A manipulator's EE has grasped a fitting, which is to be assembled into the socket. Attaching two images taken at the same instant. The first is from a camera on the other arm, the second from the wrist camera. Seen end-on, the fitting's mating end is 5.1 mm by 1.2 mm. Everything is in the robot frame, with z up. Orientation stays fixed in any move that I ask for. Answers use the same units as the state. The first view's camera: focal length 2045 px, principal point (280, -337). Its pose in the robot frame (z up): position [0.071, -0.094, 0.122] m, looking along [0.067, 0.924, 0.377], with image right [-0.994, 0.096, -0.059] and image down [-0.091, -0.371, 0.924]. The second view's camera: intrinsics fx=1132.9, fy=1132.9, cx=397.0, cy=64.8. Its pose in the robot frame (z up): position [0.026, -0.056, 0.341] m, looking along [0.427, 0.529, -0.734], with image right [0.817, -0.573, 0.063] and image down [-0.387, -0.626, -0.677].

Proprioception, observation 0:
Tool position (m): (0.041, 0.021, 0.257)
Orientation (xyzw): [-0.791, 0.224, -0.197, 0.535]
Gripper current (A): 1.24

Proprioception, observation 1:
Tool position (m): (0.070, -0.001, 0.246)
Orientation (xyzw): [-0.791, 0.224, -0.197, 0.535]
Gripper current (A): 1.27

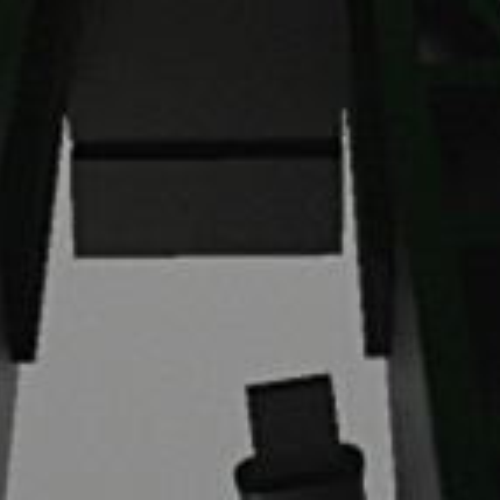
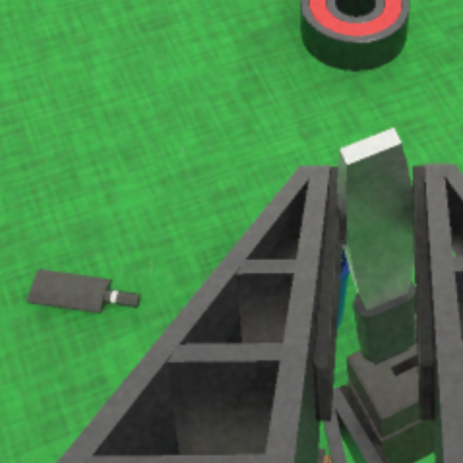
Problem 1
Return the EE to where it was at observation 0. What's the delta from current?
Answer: (-0.029, 0.022, 0.011)
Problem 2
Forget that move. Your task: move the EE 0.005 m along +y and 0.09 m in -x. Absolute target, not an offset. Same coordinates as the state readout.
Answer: (-0.020, 0.004, 0.246)
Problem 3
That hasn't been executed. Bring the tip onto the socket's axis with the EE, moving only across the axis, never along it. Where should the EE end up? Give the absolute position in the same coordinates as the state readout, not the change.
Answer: (0.075, 0.001, 0.246)
